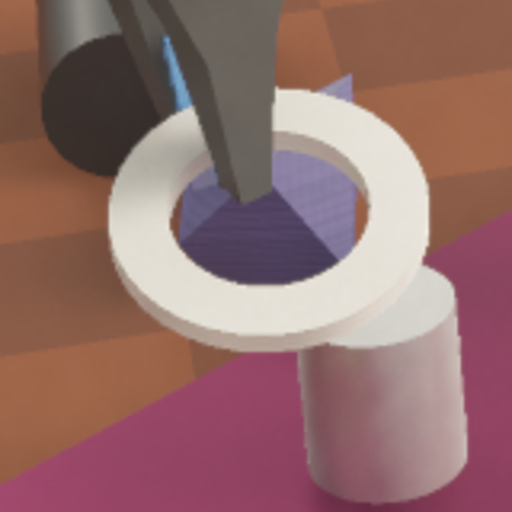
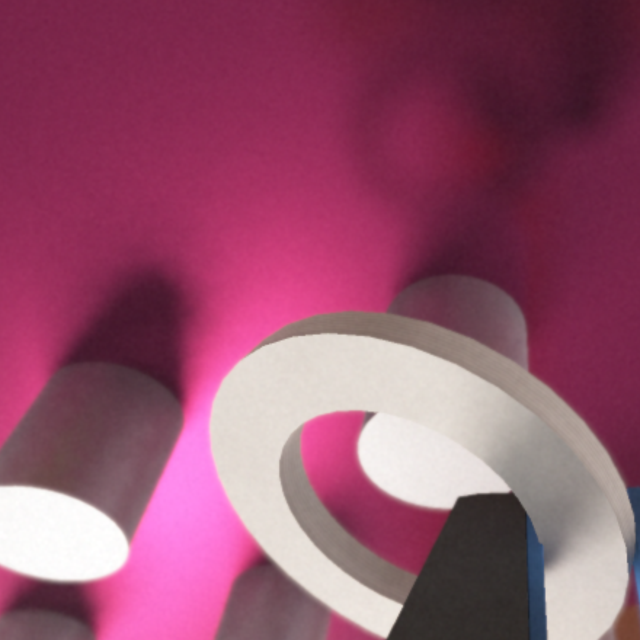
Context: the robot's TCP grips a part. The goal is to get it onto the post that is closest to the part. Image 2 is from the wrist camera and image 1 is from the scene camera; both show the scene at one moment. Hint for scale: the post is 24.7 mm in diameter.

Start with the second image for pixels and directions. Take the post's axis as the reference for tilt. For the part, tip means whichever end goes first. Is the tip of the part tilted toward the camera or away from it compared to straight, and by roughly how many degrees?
Away from the camera, 2.6°
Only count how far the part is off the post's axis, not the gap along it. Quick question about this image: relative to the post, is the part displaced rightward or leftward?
It's displaced leftward.
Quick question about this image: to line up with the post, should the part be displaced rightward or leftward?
It should be displaced rightward.
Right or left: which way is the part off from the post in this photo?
It's off to the left.
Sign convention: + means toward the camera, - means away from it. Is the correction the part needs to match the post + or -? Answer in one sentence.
The correction is -.
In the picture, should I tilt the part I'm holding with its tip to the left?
Yes
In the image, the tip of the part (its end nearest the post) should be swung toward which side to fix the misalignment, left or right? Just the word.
left
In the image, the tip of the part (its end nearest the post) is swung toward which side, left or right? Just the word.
right
